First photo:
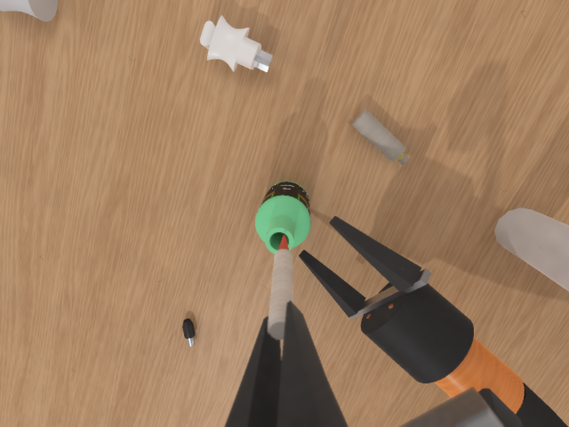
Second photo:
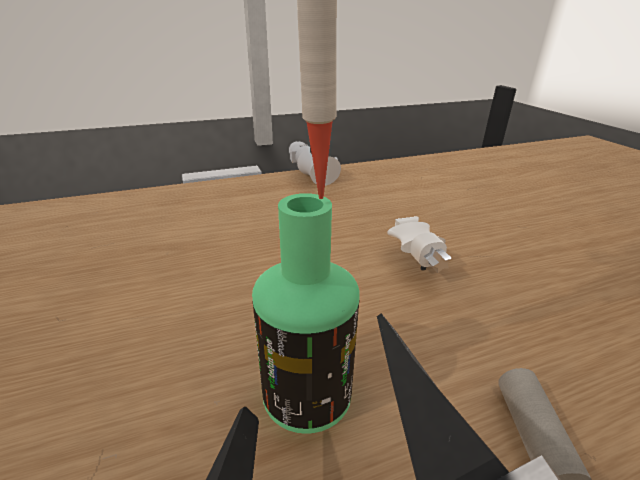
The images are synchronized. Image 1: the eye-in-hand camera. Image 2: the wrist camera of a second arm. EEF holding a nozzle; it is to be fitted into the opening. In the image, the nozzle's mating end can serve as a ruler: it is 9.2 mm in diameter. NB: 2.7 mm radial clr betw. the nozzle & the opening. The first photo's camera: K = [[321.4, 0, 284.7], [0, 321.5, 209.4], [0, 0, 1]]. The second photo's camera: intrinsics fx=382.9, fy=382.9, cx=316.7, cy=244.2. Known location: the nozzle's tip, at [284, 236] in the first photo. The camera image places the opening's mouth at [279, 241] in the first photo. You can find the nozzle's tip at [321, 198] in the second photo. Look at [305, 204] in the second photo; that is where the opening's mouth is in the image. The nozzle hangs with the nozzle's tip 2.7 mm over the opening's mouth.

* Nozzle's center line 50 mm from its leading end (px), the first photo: [282, 271]
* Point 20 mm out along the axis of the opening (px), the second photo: [304, 155]
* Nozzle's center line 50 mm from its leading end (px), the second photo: [318, 59]
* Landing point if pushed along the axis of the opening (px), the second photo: [321, 204]
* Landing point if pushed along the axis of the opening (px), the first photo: [284, 235]
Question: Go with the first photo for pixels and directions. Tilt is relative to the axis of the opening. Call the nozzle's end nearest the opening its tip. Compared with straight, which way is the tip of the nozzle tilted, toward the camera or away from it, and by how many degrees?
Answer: Toward the camera, 4°
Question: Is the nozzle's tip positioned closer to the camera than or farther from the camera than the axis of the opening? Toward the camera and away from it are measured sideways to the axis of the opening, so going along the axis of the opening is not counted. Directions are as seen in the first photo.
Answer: Closer
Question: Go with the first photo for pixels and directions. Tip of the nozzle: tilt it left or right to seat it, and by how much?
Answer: Right by 3°
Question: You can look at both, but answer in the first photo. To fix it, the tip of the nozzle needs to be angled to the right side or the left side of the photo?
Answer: It needs to be angled to the right side.
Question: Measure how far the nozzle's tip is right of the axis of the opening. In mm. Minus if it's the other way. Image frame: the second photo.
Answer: 6.4
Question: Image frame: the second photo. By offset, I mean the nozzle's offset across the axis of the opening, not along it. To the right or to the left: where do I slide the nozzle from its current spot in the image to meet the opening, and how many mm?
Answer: To the left, 6.4 mm
